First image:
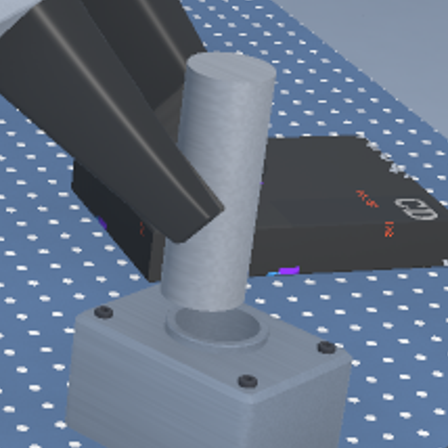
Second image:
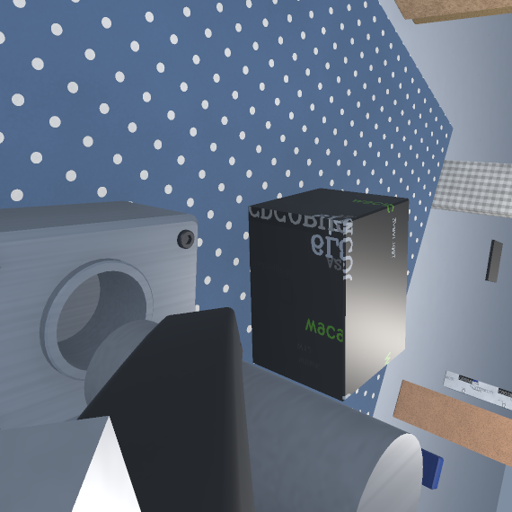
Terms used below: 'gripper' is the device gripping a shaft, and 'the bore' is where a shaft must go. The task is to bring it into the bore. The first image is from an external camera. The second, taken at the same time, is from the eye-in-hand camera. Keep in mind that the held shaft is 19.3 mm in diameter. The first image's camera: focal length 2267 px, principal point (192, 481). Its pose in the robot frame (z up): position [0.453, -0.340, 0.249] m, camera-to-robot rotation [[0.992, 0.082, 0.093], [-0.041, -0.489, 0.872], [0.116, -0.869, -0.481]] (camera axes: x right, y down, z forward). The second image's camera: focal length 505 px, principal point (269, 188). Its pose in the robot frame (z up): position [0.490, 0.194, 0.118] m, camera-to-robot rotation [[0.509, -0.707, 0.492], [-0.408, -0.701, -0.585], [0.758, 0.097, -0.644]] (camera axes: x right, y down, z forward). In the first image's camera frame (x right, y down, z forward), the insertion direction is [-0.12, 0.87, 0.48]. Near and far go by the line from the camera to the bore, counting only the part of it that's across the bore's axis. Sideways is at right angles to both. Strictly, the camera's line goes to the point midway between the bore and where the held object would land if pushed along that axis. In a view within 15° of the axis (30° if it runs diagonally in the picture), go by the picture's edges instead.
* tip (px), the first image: (202, 292)
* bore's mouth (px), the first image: (217, 322)
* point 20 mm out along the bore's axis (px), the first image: (228, 242)
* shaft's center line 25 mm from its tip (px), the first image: (215, 189)
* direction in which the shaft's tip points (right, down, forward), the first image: [-0.12, 0.87, 0.48]
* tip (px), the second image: (131, 370)
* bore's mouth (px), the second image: (104, 320)
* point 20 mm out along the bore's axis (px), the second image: (168, 351)
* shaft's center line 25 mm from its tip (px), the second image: (224, 423)
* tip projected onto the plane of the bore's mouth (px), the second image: (104, 355)
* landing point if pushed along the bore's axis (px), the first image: (197, 330)
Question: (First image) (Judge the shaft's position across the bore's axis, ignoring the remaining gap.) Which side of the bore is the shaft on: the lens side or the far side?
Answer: the lens side
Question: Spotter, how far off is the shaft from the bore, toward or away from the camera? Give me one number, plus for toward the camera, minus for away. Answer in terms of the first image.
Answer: +6 mm
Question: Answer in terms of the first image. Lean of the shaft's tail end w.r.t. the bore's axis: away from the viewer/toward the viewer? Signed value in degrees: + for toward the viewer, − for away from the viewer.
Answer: 0
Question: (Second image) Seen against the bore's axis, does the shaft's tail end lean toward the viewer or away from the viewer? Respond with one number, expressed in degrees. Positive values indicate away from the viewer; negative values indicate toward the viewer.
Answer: 0
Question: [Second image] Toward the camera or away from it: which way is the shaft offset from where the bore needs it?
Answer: Away
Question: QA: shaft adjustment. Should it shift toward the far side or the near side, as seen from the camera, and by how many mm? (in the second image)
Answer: Near side, 4 mm
